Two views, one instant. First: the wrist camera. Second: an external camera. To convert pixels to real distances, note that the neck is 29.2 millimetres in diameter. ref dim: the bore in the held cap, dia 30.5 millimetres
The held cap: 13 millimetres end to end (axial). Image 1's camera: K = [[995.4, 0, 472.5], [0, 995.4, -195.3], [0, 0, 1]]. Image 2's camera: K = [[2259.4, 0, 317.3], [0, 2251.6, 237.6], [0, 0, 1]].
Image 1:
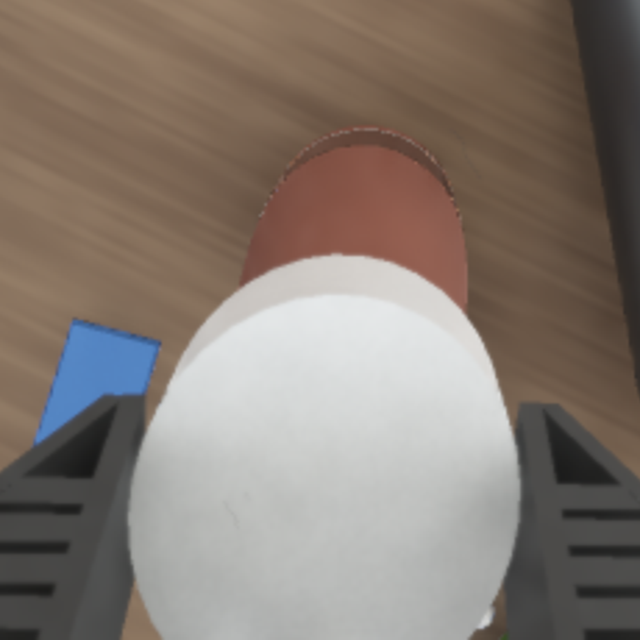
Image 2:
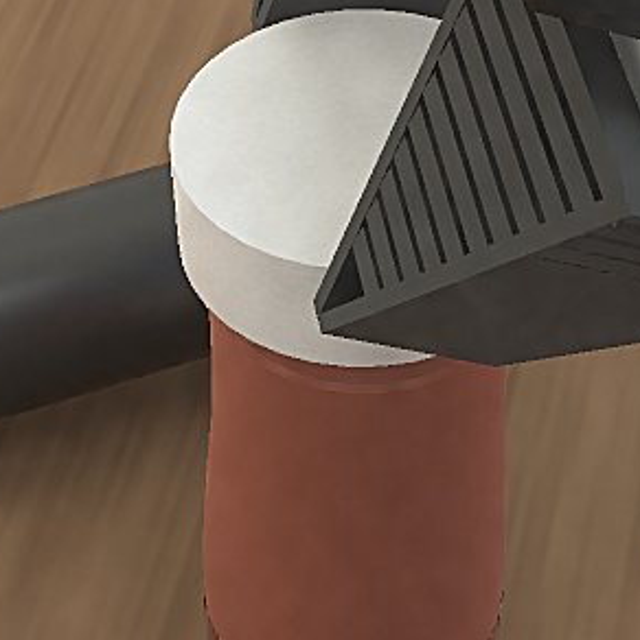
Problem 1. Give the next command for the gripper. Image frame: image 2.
It's lined up and straight, so guide it straight on.

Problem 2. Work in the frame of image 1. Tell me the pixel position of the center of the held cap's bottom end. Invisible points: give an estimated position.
(333, 433)

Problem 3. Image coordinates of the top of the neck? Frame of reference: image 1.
(339, 406)

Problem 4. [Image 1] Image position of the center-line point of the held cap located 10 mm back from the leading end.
(329, 485)

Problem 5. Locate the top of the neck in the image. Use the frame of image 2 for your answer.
(361, 271)

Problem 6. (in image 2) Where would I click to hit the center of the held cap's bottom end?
(363, 231)

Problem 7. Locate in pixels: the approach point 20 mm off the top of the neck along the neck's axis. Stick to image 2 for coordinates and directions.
(366, 118)

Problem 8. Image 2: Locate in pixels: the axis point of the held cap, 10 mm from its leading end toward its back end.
(362, 152)

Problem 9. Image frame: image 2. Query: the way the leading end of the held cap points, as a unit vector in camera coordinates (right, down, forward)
[0.02, 0.71, 0.71]

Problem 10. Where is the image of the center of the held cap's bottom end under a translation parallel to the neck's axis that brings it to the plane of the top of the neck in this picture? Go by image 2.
(362, 273)

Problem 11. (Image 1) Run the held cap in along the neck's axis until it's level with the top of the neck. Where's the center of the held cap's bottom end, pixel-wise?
(337, 406)

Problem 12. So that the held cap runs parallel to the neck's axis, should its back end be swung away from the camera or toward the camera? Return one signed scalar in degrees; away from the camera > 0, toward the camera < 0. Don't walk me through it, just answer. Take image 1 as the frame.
1
